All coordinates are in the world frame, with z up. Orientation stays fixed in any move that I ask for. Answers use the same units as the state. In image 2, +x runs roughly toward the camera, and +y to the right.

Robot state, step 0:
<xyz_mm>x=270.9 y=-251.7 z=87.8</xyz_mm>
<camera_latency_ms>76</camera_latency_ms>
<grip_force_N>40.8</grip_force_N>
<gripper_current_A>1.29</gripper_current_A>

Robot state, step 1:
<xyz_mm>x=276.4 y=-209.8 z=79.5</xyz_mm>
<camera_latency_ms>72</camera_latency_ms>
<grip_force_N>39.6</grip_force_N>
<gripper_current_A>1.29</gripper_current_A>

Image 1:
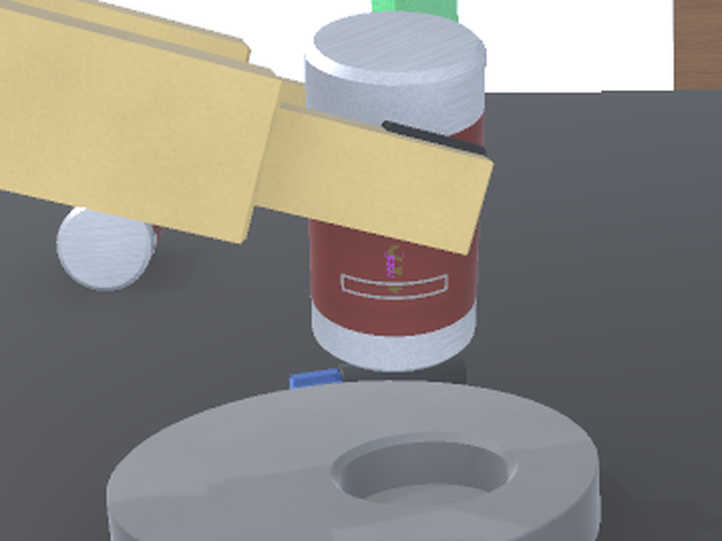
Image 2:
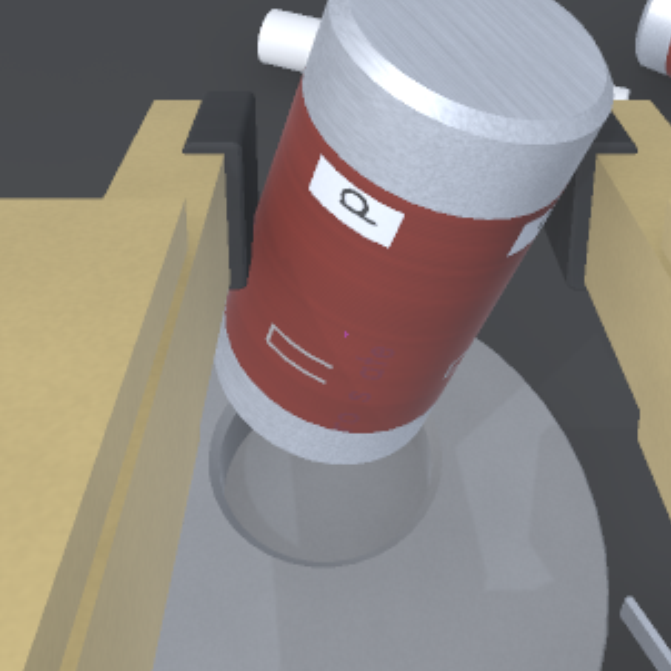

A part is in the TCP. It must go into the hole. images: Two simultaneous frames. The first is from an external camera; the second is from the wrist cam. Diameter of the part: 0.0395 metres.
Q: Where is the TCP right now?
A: x=276.4 y=-209.8 z=79.5
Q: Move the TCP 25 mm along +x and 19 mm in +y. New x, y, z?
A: x=301.4 y=-190.8 z=79.5
